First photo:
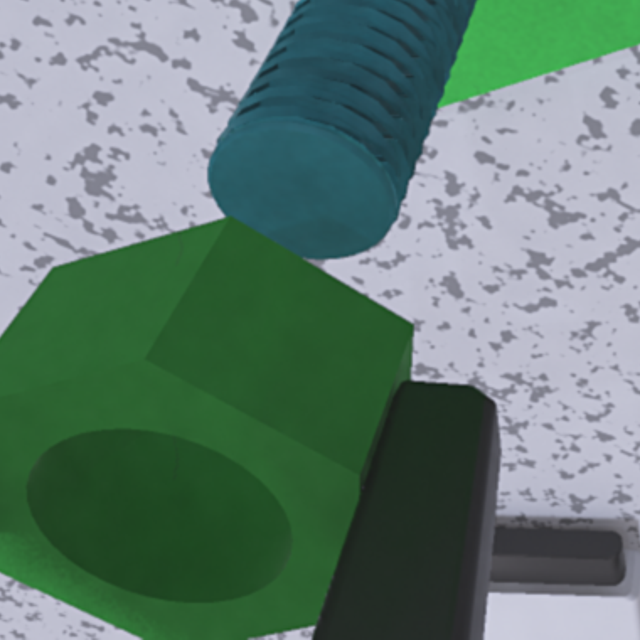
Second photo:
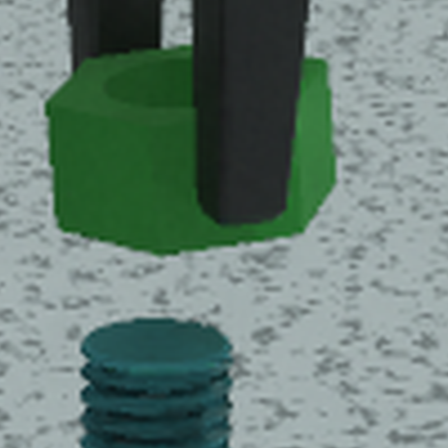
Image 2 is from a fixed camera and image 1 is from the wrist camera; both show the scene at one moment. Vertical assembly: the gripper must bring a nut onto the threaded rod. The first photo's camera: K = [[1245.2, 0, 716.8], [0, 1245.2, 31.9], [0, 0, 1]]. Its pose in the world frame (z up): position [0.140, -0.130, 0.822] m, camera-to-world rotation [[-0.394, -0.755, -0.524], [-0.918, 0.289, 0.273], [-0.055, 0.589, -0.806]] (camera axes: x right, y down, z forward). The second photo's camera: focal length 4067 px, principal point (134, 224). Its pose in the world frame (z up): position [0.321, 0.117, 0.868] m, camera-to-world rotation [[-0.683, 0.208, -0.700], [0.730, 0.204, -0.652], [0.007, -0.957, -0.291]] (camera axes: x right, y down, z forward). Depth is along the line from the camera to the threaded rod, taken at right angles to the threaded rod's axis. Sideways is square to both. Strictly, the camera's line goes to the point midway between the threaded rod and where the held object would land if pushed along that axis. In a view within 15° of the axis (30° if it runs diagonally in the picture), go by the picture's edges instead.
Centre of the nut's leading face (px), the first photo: (240, 365)
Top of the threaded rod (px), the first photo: (300, 197)
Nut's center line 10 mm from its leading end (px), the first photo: (162, 517)
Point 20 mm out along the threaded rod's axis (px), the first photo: (164, 487)
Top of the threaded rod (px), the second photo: (157, 340)
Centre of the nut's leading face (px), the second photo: (197, 209)
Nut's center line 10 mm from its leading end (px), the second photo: (188, 84)
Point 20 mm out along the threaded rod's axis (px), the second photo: (159, 88)
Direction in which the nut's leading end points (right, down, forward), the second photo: [0.08, 0.94, 0.32]
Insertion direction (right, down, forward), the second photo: [-0.01, 0.96, 0.29]
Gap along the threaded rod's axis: 10.3 mm
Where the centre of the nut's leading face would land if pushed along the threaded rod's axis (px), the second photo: (196, 337)
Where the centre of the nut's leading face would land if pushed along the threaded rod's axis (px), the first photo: (300, 232)

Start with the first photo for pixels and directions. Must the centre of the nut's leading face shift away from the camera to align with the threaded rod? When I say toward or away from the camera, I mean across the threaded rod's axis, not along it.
No

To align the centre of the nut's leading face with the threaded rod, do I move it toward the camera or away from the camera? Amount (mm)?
2.9 mm toward

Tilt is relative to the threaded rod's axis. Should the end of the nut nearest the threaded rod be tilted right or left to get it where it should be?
left

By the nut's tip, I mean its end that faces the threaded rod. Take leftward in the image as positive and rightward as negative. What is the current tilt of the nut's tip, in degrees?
-2.2°

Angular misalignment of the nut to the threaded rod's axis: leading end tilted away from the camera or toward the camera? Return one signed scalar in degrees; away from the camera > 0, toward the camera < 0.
+4.7

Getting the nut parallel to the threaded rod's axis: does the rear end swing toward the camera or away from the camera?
Away

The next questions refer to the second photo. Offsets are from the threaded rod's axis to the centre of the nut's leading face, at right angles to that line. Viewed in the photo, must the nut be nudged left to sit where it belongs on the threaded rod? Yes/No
Yes
